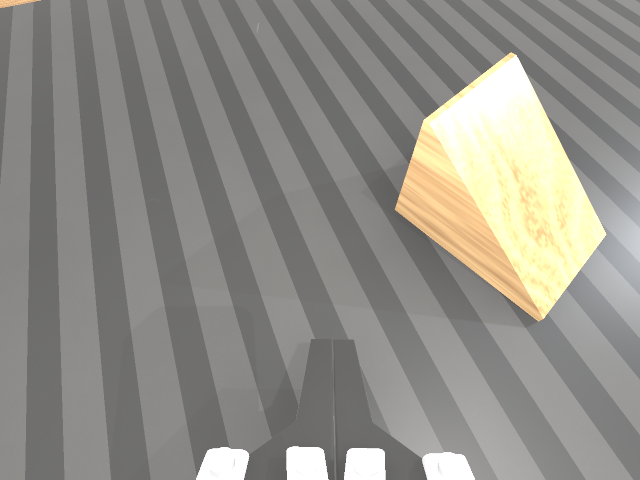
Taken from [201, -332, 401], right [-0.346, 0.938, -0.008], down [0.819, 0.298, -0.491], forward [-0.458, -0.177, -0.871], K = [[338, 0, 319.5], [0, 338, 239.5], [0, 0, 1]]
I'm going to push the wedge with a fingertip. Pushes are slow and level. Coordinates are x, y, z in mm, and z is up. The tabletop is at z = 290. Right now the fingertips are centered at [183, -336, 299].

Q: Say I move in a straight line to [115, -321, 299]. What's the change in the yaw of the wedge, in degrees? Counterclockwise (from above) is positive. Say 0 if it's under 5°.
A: -19

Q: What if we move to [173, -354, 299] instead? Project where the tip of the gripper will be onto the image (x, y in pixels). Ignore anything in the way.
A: [286, 306]

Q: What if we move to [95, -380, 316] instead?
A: [299, 86]

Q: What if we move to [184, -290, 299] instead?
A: [495, 426]

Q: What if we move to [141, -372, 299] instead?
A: [277, 210]

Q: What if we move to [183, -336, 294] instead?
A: [331, 363]
